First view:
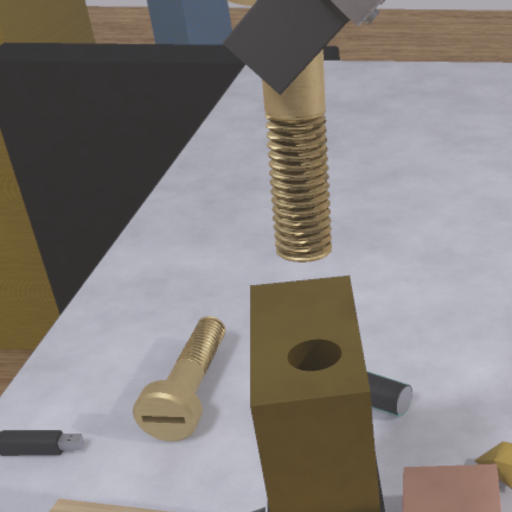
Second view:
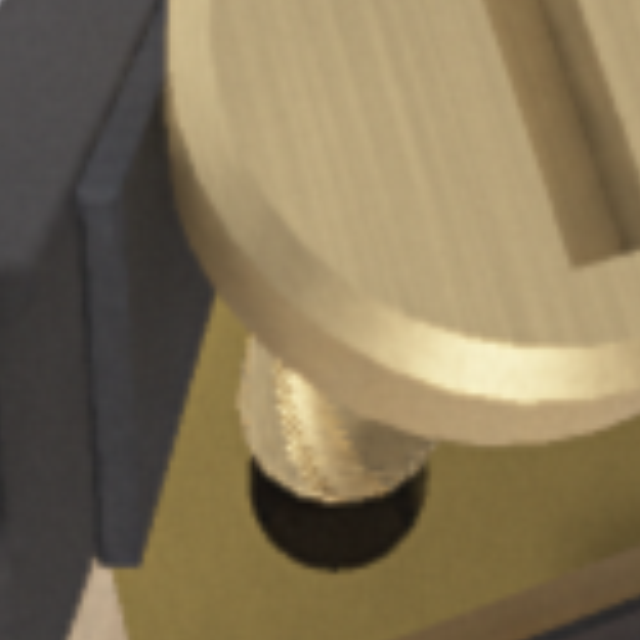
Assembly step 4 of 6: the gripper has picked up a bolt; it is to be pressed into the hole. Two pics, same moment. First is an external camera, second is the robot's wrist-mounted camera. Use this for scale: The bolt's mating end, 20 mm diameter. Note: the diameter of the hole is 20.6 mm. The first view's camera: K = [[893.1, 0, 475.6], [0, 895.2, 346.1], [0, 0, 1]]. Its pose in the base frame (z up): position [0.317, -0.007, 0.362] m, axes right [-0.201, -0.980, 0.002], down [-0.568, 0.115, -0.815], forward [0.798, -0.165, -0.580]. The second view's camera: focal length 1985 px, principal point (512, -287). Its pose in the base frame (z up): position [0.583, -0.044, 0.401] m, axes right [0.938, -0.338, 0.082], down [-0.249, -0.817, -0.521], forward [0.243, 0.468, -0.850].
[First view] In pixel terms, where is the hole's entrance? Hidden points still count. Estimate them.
(314, 354)
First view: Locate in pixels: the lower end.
(304, 251)
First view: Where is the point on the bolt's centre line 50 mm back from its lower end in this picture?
(295, 108)
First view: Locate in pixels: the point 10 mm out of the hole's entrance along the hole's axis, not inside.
(311, 333)
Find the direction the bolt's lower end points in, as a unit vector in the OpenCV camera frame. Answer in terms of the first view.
[-0.04, 0.86, 0.50]
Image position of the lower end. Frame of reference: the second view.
(341, 393)
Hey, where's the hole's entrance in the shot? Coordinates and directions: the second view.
(338, 474)
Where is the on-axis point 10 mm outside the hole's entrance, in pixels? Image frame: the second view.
(339, 457)
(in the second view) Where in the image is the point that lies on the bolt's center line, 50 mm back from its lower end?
(413, 254)
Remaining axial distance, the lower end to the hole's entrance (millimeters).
44.8 mm
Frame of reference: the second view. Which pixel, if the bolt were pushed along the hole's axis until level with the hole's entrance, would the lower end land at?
(337, 484)
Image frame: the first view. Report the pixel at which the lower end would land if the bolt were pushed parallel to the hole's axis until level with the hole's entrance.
(317, 355)
